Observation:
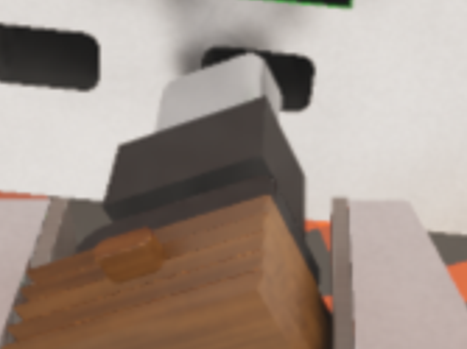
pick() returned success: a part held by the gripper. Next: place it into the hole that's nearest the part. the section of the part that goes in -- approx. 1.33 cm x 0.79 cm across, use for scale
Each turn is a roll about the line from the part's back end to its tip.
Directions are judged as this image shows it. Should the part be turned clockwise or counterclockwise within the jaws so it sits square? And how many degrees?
21° clockwise
